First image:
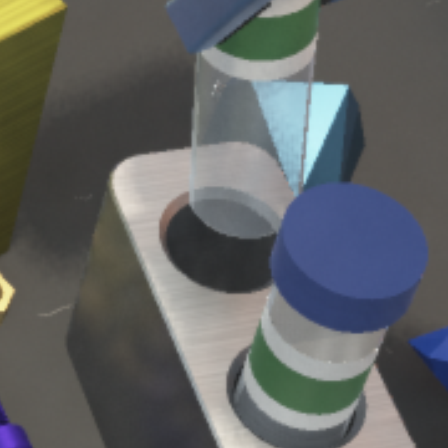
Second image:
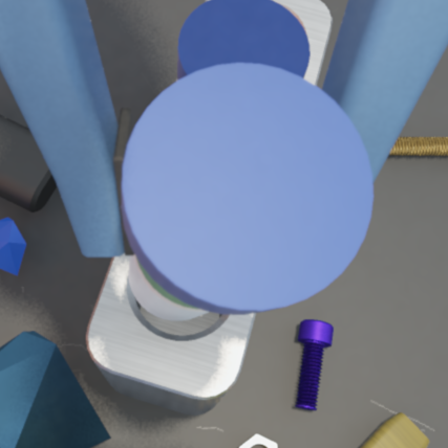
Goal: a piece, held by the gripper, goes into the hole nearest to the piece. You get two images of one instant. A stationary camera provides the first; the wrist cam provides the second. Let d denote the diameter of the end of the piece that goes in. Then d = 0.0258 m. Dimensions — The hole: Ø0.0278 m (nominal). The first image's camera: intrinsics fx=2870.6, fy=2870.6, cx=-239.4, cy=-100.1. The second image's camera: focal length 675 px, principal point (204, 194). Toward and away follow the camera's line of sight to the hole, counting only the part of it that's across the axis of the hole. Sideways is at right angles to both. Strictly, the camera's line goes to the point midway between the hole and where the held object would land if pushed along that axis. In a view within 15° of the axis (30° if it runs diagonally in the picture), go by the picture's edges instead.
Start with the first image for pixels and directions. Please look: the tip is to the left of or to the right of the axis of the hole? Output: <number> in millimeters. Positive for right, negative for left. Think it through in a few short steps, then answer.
Tip at (244, 200), hole at (225, 239)
Gap along the axis ≈ 13.8 mm
Pushed straight in, it lands at (232, 237)
Its miss has a component of 5.5 px right
Scale that way ≈ 4.34 px/mm
Offset = 5.5 / 4.34 = 1.3 mm
Answer: 1.3
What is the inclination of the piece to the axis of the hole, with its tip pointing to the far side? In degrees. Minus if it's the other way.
-2
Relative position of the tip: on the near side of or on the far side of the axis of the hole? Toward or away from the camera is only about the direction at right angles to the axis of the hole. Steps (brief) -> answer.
The first image: tip at (244, 200), hole at (225, 239)
The second image: tip at (176, 272), hole at (182, 285)
Let g be the gap along the axis, d the offset away from the first image's camera, and s the offset to the right in the first image
s ≈ 1.3 mm
In the first image it looks 10.0 mm out along the axis: 0.65 g + 0.76 d = 10.0
In the second image it looks 3.4 mm out along the axis: 0.25 g - 0.67 d + 0.7 s = 3.4
Solving: g = 13.7 mm, d = 1.4 mm
Answer: far side
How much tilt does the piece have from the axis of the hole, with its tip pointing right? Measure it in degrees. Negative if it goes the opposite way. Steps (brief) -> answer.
Tip at (244, 200)
50 mm back along its center line: (256, 40)
If it were straight, that would be at (292, 56)
The difference has a component of 38.9 px left
At about 4.63 px/mm, that's 38.9 / 4.63 = 8.4 mm
Its upper end leans asin(8.4 / 50) = 10° that way, so its tip points right
Answer: 10
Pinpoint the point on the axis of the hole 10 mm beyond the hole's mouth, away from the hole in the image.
(234, 212)
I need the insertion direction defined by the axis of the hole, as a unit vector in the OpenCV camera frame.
[-0.09, 0.70, 0.71]
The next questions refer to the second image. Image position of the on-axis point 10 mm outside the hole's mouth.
(183, 276)
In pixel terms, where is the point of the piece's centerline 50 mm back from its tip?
(199, 244)
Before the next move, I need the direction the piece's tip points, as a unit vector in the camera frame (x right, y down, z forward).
[-0.13, 0.22, 0.97]
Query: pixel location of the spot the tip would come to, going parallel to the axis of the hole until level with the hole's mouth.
(176, 284)
